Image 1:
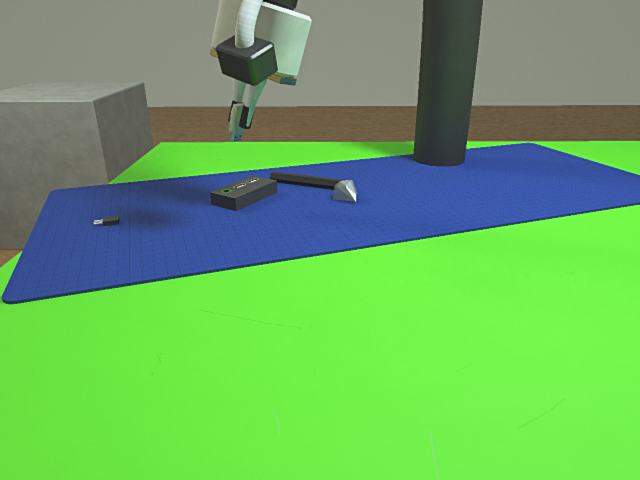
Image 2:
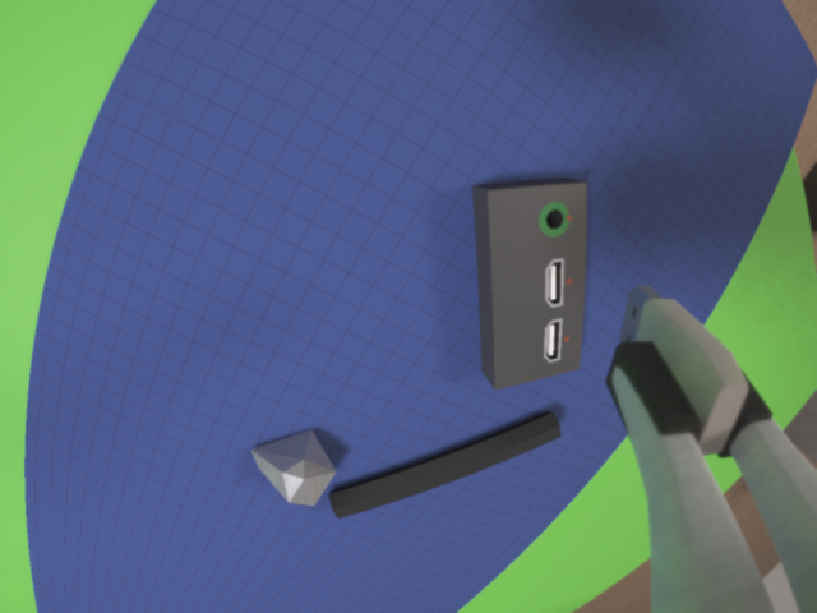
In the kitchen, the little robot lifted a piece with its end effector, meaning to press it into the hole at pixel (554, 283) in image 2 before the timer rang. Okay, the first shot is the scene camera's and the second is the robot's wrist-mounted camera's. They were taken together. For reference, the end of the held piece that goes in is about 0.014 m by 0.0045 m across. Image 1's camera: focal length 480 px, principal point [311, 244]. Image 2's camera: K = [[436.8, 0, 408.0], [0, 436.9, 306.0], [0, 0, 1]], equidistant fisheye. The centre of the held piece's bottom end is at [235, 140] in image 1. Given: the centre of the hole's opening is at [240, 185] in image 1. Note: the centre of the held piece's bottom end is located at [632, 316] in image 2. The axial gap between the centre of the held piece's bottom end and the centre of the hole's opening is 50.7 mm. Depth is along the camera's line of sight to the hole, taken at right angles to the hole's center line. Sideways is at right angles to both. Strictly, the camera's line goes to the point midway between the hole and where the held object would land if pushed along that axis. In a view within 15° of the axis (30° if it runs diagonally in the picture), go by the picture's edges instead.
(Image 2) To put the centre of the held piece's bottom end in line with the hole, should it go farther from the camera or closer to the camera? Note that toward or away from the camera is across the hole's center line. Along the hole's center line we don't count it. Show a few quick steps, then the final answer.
Image 2: tip at [632, 316], hole at [554, 283]
Image 1: tip at [235, 140], hole at [240, 185]
Let g be the gap along the axis, d the offset away from image 2's camera, and s the offset downward in image 2
s ≈ -3.8 mm
In image 2 it looks 17.5 mm out along the axis: 0.58 g + 0.82 d + 0.02 s = 17.5
In image 1 it looks 43.7 mm out along the axis: 0.95 g + 0.3 d + 0.06 s = 43.7
Solving: g = 50.8 mm, d = -14.5 mm
Answer: farther
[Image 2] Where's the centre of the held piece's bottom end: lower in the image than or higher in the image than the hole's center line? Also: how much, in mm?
3.8 mm higher
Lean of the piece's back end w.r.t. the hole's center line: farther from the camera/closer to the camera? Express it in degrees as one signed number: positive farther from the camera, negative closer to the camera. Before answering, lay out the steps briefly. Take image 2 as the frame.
If it were straight, the piece would be seen about 46° from end-on
It's seen about 37° from end-on
Its back end leans 46 - 37 = 9° closer to the camera, so its tip points farther from the camera
Answer: -9
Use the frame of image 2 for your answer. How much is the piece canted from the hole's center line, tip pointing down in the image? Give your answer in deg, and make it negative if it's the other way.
-9
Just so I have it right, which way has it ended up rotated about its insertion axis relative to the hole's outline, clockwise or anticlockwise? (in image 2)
Clockwise
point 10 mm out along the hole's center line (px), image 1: [239, 176]
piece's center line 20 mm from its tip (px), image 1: [238, 120]
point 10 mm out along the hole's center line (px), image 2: [570, 294]
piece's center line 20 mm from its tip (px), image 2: [678, 368]
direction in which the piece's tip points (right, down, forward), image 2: [0.03, -0.41, 0.91]
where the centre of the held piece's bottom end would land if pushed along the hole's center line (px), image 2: [528, 252]
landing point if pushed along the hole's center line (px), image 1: [239, 190]
